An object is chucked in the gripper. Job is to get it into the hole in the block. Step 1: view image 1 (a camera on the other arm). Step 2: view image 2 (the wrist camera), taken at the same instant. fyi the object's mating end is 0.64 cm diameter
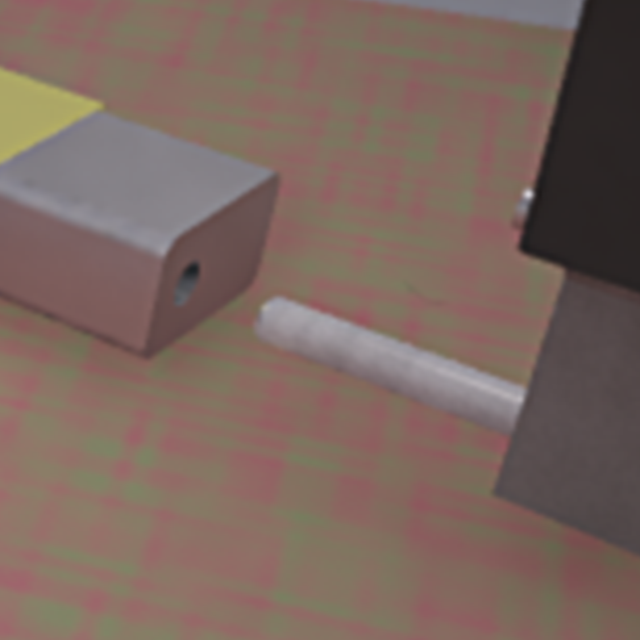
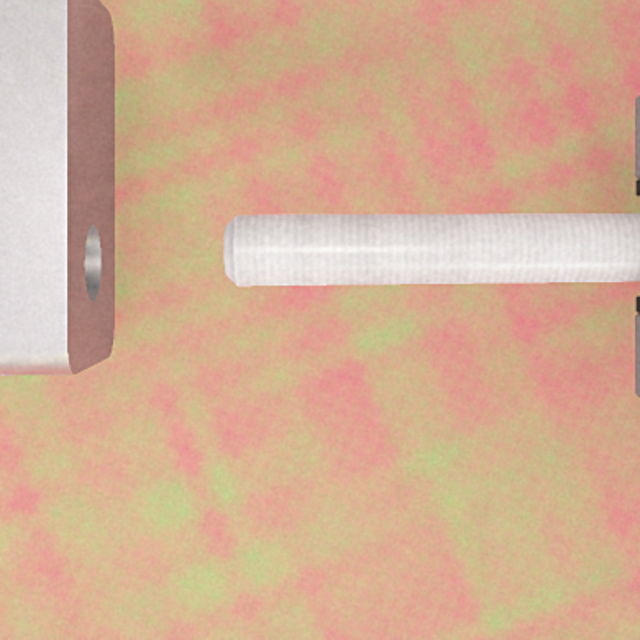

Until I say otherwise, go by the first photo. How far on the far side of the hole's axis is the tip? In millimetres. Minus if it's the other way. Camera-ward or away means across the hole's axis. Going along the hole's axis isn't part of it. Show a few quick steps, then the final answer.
The first photo: tip at (263, 317), hole at (187, 283)
The second photo: tip at (226, 250), hole at (93, 263)
Let g be the gap along the axis, d the offset away from the first photo's camera, and s the offset downward in the first photo
s ≈ 0.5 mm
In the first photo it looks 11.0 mm out along the axis: 0.93 g + 0.36 d = 11.0
In the second photo it looks -1.1 mm across the axis (down is positive): -0.87 d + 0.49 s = -1.1
Solving: g = 11.2 mm, d = 1.5 mm
=> 1.5
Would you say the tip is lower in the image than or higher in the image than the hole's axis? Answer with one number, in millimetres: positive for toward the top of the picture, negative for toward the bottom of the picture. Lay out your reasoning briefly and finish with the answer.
Tip at (263, 317), hole at (187, 283)
Gap along the axis ≈ 11.2 mm
Pushed straight in, it lands at (189, 288)
Its miss has a component of 3.6 px toward the bottom of the picture
Scale that way ≈ 7.37 px/mm
Offset = 3.6 / 7.37 = 0.5 mm
=> -0.5
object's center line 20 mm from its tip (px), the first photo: (406, 371)
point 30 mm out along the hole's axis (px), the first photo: (395, 364)
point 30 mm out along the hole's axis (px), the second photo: (438, 262)
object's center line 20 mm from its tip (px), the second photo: (450, 248)
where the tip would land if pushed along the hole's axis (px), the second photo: (96, 250)
